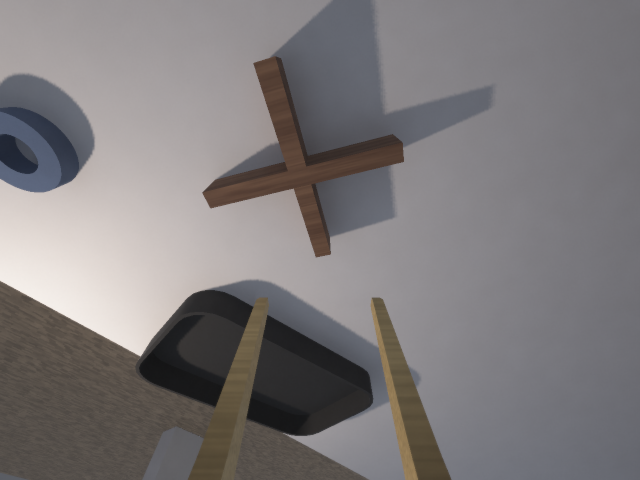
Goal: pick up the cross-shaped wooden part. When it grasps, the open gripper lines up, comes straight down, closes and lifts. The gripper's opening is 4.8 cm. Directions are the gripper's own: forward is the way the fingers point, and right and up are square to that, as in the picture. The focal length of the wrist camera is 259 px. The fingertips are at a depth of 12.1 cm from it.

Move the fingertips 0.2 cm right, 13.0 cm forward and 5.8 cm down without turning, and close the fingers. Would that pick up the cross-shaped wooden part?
Yes.

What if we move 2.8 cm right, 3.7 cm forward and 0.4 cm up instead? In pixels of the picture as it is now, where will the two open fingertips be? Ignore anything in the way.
[327, 248] and [409, 248]

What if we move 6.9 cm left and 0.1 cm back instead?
[119, 302] and [222, 302]
